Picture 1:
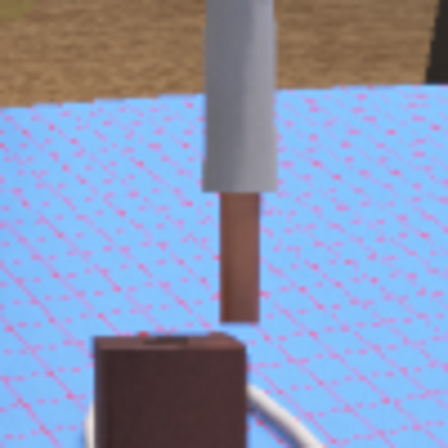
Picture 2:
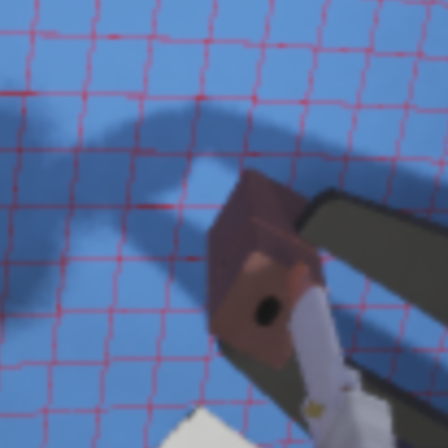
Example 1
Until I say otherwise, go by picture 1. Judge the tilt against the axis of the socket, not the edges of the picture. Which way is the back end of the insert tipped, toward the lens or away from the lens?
Toward the lens
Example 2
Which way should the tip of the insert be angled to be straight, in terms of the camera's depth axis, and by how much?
Toward the camera, 2.7°
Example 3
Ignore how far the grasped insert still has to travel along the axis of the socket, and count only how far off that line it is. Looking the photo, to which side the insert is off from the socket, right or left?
Right
